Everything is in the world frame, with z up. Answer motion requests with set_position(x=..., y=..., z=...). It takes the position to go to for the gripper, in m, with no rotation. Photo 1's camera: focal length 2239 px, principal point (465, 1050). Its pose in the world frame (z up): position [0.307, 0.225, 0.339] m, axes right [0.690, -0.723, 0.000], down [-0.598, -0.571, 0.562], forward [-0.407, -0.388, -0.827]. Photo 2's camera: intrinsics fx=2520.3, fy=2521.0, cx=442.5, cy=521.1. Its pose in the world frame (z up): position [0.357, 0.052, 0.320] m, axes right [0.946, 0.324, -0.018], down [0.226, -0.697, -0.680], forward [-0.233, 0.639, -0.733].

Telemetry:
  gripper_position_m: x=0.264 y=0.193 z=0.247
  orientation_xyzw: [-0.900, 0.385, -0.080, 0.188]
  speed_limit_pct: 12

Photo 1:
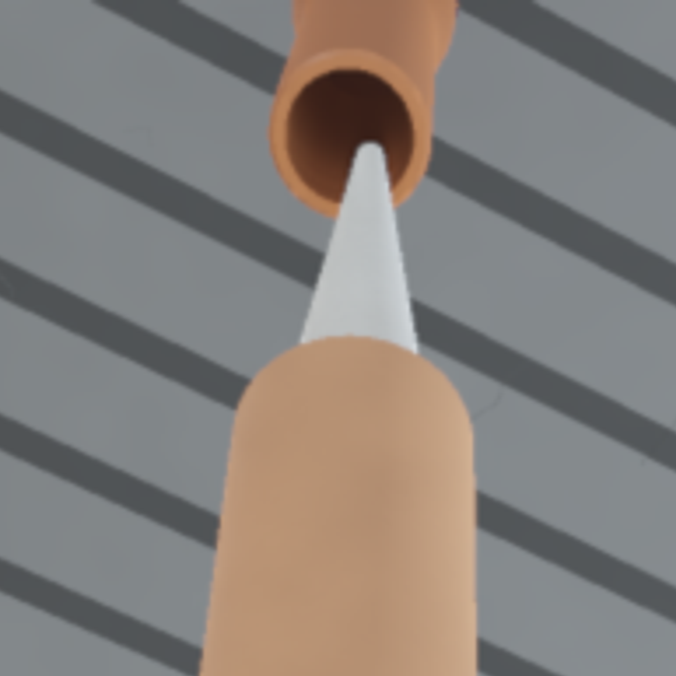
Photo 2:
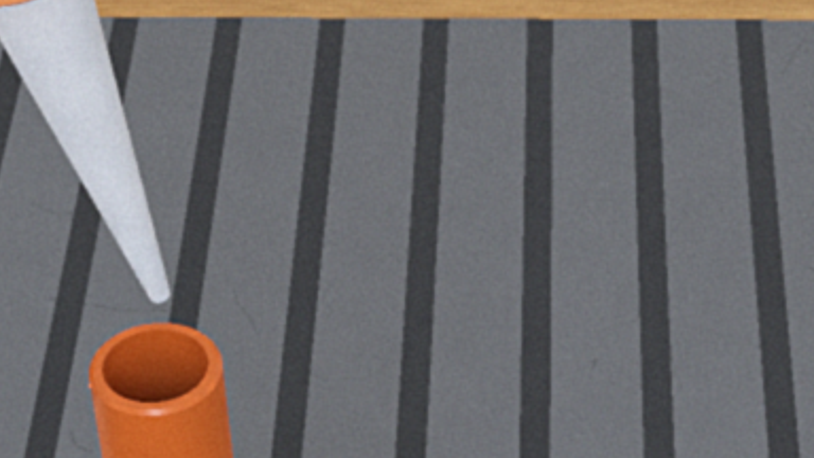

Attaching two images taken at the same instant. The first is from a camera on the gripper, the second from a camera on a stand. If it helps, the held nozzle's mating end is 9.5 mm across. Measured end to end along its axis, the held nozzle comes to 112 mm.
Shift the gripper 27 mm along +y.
set_position(x=0.264, y=0.220, z=0.247)
